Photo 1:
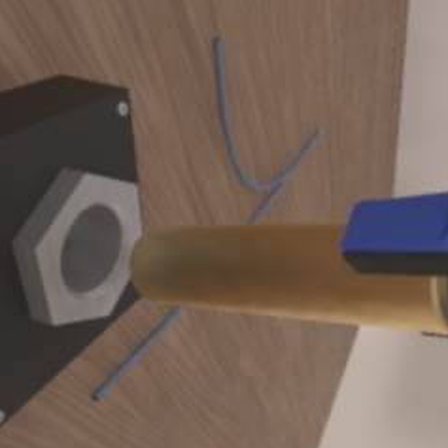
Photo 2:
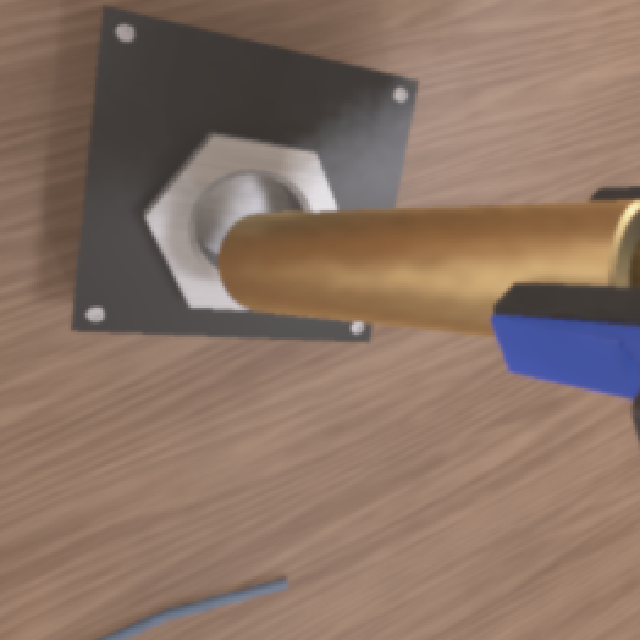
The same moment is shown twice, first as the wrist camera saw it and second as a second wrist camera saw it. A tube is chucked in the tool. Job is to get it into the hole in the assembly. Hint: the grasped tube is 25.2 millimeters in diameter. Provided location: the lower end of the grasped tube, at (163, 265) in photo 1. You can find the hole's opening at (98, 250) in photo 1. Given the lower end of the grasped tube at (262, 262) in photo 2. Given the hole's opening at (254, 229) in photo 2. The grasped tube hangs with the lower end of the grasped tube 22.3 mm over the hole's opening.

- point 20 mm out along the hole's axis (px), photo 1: (151, 265)
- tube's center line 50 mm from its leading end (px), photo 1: (274, 269)
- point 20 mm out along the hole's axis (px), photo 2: (267, 247)
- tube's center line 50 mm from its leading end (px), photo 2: (405, 267)
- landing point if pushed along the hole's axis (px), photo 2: (248, 240)
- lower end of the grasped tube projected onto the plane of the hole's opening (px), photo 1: (105, 248)
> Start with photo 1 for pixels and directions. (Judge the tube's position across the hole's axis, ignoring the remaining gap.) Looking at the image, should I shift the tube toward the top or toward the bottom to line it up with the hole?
Shift it toward the bottom of the image.
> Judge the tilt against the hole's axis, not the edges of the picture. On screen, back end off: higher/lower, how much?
Higher, 8°
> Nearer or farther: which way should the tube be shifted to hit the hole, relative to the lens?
Nearer
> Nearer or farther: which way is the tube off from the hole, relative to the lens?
Farther
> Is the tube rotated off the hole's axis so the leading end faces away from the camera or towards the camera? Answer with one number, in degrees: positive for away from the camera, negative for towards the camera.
27
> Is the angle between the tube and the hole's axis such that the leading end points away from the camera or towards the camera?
away
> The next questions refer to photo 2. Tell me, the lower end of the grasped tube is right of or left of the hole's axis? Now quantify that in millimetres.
left, 2 mm
